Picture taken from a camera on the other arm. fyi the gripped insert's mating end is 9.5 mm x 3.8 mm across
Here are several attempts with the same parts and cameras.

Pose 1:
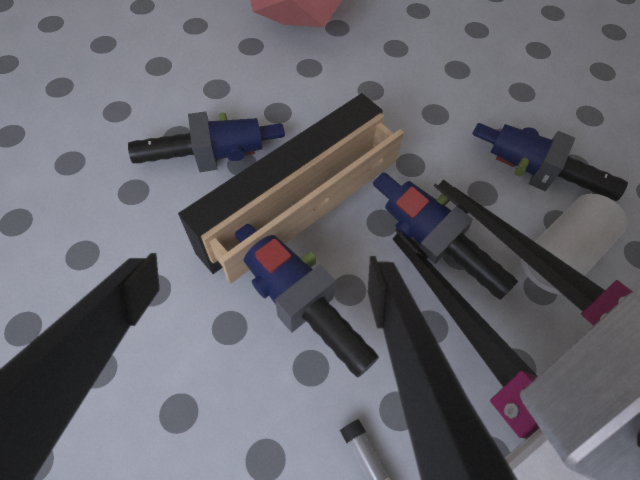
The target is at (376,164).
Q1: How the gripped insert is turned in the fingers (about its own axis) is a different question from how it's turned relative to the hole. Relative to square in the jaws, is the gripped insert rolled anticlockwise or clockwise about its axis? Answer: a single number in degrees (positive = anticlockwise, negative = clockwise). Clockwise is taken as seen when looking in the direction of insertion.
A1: -17.6
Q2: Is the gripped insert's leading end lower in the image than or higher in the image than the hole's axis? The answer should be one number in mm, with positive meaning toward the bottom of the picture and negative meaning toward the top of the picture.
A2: 4.7
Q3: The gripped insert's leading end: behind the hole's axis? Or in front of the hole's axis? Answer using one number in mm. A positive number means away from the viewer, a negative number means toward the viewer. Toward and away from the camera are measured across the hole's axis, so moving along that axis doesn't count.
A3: 7.7

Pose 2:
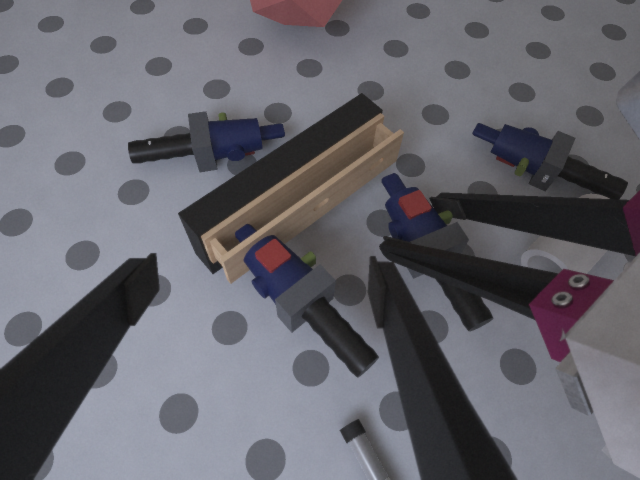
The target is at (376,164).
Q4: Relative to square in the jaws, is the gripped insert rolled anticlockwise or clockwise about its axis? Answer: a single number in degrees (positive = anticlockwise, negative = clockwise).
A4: 0.0
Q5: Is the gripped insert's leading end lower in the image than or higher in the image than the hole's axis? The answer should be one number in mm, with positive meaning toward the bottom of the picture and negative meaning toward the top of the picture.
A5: 0.7
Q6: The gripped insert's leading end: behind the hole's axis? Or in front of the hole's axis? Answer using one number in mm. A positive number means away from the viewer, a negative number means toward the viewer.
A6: 2.4

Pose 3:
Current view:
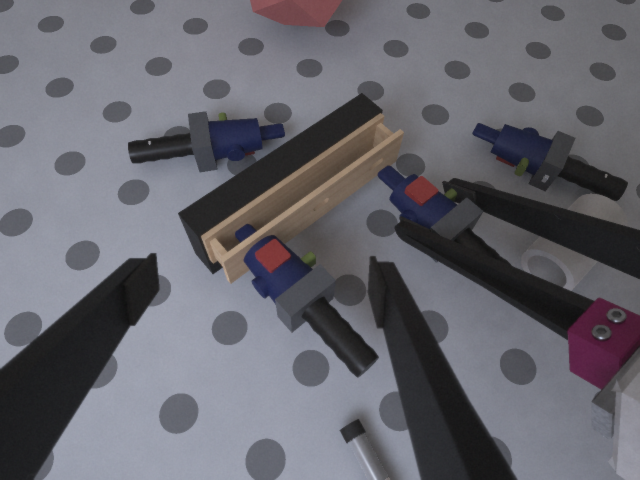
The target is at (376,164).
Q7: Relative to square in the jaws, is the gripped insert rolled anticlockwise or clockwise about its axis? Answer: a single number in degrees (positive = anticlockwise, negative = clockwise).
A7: -2.8
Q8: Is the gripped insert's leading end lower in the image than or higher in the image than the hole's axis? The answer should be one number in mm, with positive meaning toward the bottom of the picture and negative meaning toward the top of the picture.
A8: 0.1
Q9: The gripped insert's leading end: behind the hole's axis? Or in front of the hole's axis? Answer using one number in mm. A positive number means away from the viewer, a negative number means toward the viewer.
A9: 0.1

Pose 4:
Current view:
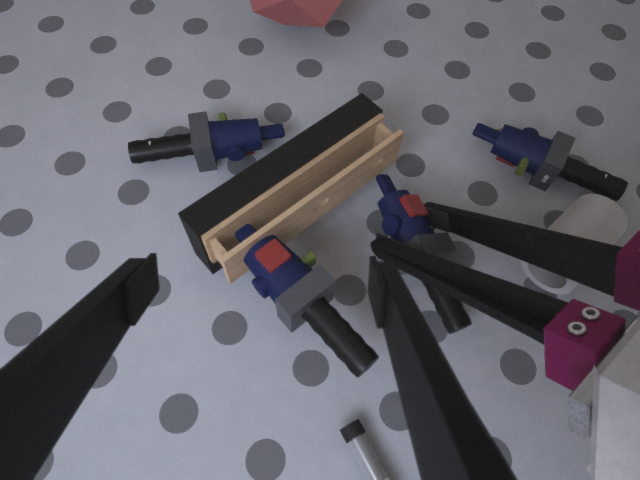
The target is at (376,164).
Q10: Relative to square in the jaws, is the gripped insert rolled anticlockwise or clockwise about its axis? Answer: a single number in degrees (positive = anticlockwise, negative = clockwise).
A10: -25.2
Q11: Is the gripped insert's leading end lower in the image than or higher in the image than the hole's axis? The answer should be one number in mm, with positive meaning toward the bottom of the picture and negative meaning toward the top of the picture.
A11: 2.8
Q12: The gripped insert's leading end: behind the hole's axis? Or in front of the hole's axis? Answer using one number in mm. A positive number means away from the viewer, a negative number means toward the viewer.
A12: 4.4

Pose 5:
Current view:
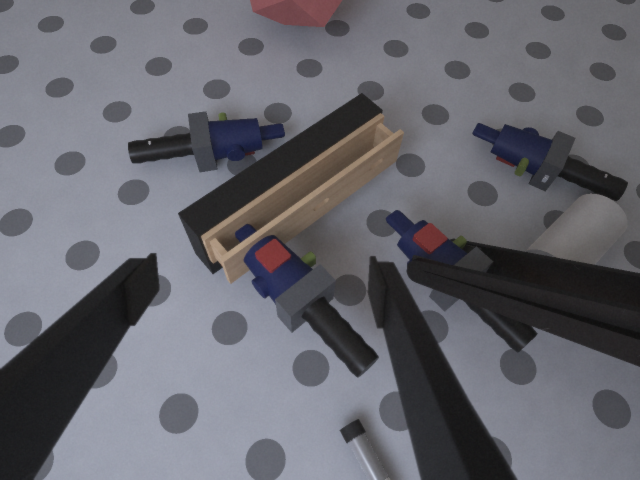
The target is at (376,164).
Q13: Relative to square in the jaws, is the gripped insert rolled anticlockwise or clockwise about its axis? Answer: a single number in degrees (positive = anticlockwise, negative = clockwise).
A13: 31.1
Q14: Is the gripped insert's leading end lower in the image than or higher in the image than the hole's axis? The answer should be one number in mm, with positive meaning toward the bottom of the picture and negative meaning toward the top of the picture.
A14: 13.8

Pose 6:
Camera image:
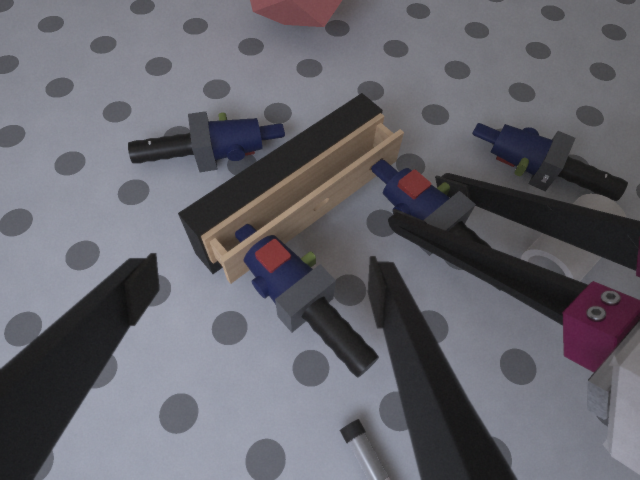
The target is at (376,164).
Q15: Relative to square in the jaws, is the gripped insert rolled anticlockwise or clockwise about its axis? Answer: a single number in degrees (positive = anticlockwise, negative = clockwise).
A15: 0.0
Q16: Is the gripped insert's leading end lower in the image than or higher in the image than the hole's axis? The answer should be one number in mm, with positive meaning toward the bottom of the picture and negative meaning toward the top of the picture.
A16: 0.0
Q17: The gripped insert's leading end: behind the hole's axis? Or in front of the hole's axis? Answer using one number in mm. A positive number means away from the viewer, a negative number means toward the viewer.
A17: 0.0

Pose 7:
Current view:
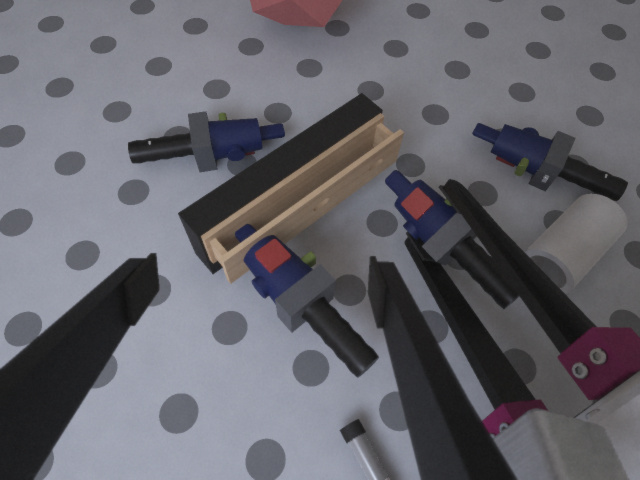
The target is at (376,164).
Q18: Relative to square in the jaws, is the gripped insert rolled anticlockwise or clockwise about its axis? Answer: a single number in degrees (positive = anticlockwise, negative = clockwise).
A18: -24.5
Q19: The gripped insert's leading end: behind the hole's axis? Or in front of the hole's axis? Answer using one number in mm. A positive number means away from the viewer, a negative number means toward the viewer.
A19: 6.4

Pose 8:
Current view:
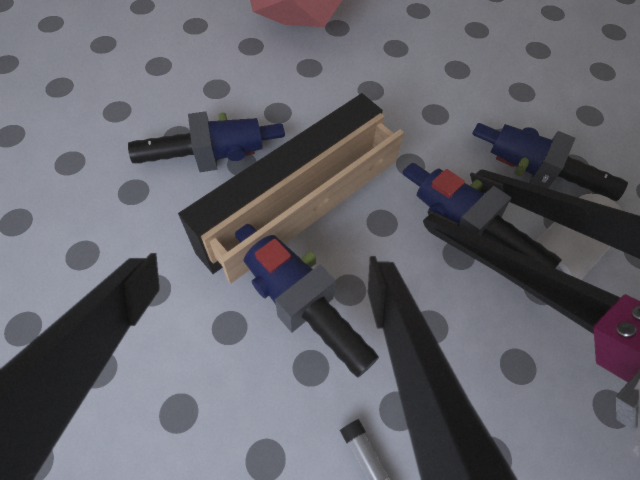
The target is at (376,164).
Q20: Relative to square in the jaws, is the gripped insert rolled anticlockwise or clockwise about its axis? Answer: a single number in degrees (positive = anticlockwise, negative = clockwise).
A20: -6.7
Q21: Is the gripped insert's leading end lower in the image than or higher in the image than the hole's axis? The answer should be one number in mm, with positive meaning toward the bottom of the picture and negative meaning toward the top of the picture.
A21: -8.8
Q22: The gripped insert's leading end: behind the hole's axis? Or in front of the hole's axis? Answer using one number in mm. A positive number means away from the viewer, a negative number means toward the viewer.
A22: 11.0
